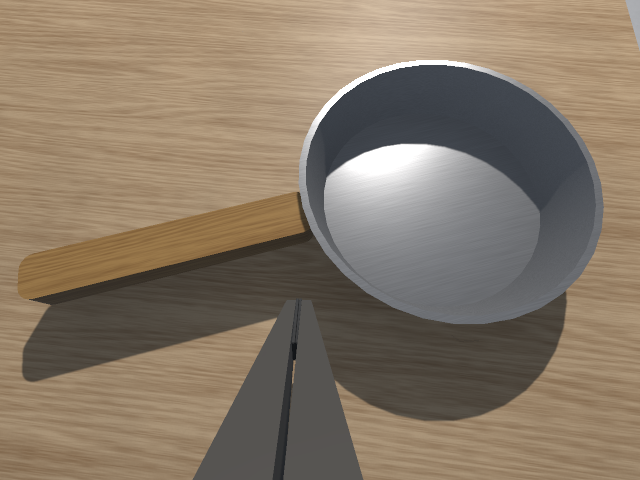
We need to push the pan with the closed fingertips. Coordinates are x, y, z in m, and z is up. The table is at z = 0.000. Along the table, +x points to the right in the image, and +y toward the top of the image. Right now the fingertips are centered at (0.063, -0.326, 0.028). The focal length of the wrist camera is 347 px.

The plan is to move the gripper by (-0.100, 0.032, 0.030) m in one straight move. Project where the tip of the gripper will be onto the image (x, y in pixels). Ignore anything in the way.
(43, 212)

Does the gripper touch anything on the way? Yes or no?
No
